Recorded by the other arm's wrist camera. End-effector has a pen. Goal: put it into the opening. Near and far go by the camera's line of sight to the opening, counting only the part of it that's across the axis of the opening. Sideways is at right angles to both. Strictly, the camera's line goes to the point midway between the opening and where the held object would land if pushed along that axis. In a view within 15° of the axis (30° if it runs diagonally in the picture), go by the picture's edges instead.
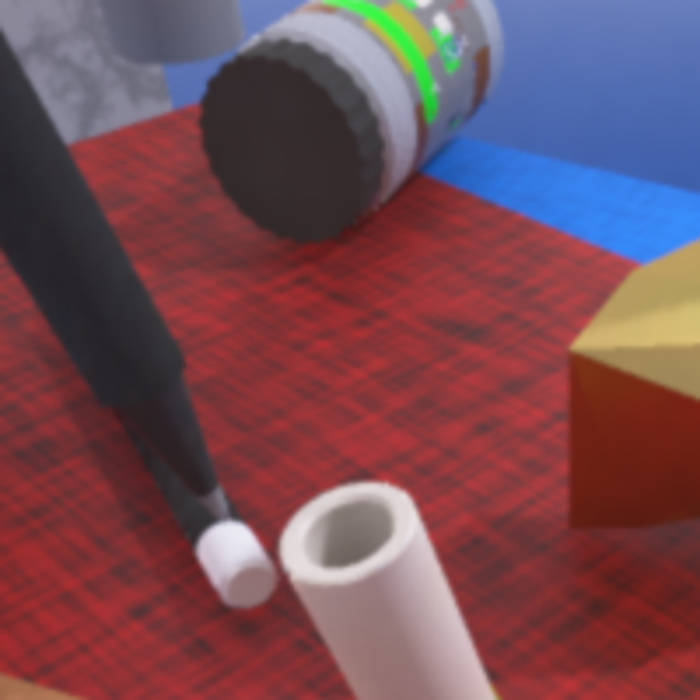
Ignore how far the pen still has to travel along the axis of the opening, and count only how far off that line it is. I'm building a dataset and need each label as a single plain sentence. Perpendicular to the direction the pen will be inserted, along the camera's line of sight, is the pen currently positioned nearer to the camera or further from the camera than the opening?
It is positioned further from the camera.
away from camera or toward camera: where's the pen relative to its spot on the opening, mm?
away from camera, 9 mm
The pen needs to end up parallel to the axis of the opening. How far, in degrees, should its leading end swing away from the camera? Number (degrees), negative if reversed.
+4
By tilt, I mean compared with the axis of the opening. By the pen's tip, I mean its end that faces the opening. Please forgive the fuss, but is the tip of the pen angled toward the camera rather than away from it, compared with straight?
Yes
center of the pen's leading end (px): (226, 521)
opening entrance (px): (346, 530)
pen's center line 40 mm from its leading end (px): (35, 203)
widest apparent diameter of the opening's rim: 97 px
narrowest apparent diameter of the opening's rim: 61 px
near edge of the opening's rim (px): (362, 557)
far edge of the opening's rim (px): (330, 504)
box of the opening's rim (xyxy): [300, 496, 392, 565]
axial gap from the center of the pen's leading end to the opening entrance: 0.003 m
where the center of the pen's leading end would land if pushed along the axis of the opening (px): (235, 536)
